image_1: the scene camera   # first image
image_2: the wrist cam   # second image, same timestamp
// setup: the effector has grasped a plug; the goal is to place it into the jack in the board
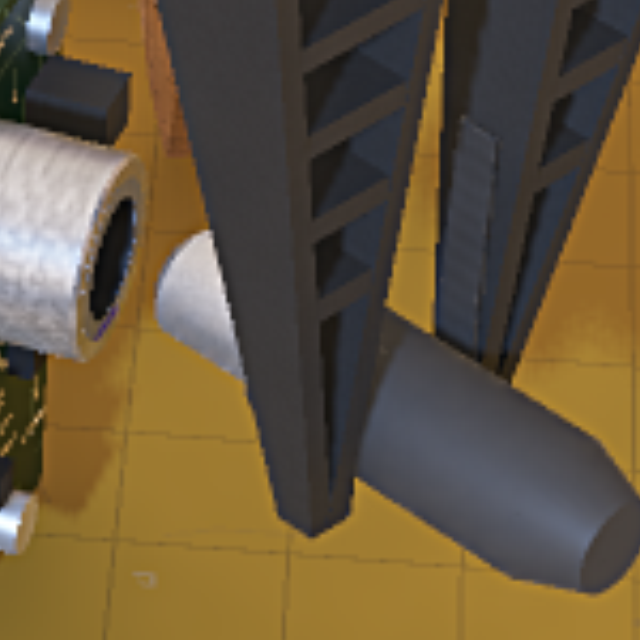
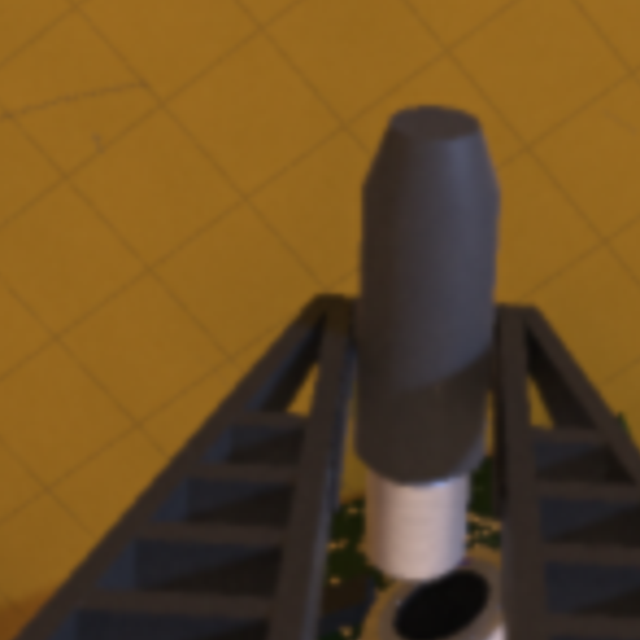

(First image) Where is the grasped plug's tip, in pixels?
(185, 272)
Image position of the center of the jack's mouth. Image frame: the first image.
(112, 258)
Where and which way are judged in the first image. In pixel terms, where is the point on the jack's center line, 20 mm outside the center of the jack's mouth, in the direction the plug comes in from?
(325, 314)
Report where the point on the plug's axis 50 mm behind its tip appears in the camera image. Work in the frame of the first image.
(612, 546)
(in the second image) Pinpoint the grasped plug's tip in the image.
(413, 559)
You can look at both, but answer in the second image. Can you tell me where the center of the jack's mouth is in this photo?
(441, 606)
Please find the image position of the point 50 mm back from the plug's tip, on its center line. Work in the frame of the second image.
(434, 125)
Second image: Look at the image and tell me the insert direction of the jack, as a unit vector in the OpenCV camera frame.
[0.37, 0.89, 0.27]
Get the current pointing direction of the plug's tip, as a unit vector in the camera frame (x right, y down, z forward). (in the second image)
[-0.04, 0.95, 0.30]
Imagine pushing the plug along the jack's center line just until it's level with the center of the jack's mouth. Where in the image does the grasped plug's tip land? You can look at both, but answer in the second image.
(436, 608)
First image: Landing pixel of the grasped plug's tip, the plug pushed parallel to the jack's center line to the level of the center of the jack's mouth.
(115, 254)
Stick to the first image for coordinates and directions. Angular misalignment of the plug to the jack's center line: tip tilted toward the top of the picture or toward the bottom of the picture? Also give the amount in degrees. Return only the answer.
up, 15°
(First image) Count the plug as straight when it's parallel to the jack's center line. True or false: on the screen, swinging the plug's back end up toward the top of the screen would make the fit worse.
False
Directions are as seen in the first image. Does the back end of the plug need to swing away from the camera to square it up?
Yes
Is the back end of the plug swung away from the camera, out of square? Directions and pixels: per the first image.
No
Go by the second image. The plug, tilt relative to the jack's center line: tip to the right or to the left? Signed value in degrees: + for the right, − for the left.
-23
